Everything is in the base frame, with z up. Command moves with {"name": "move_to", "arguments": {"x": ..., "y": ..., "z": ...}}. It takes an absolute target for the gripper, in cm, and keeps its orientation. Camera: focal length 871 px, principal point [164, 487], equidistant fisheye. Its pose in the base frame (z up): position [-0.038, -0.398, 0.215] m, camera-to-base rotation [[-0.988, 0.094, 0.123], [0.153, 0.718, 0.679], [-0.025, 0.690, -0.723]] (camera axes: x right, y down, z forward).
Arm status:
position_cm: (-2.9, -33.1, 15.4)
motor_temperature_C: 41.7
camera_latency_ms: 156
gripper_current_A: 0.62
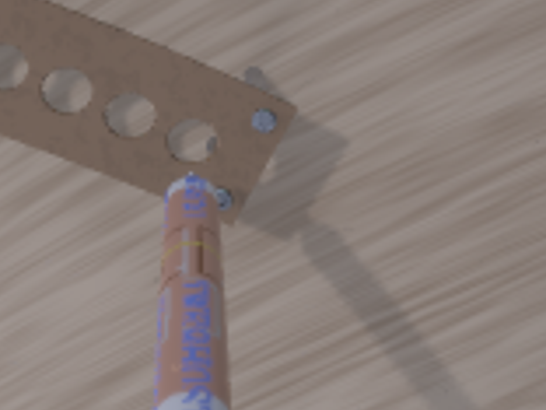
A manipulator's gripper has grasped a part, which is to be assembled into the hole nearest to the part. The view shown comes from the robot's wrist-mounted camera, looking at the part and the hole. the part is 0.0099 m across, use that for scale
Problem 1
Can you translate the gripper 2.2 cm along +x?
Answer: {"name": "move_to", "arguments": {"x": -0.7, "y": -33.1, "z": 15.4}}
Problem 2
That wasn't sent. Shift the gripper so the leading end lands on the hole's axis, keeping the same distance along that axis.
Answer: {"name": "move_to", "arguments": {"x": -2.9, "y": -33.1, "z": 15.4}}
